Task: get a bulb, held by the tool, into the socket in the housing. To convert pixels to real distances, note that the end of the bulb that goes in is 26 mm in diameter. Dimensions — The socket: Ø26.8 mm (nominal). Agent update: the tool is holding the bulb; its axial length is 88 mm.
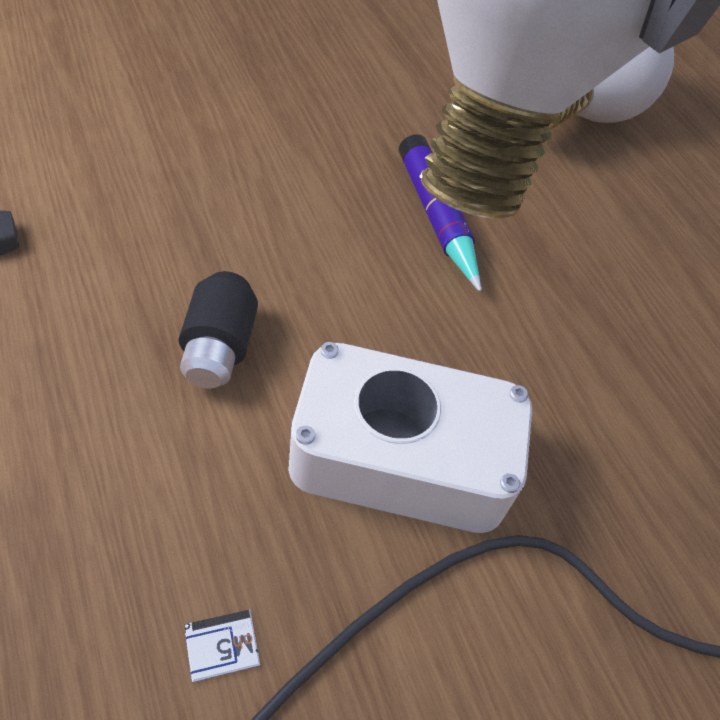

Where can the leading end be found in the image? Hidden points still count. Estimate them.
(469, 194)

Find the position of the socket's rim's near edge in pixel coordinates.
(388, 436)

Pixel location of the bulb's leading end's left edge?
(423, 179)

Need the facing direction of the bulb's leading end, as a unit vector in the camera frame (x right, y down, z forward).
[-0.26, 0.80, 0.55]

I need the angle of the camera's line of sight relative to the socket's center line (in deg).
33°

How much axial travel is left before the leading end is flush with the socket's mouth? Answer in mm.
92.3 mm

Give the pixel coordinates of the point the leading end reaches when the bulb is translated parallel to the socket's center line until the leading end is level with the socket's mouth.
(408, 396)

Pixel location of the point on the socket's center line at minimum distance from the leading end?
(454, 202)

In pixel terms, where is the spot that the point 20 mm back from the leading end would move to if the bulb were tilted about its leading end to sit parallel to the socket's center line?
(488, 128)

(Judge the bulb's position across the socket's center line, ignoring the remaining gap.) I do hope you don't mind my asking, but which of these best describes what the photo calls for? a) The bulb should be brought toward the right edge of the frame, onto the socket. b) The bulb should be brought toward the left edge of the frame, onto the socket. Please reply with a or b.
b

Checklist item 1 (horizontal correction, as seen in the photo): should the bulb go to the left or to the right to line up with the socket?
Left

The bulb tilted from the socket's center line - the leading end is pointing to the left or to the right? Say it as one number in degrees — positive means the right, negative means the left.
-4

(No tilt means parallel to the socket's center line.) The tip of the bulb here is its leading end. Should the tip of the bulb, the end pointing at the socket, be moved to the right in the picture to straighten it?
Yes

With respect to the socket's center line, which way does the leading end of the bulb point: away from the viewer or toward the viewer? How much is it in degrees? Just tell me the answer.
Toward, 21°

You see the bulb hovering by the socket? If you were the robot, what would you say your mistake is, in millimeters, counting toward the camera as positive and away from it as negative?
-3.8 mm
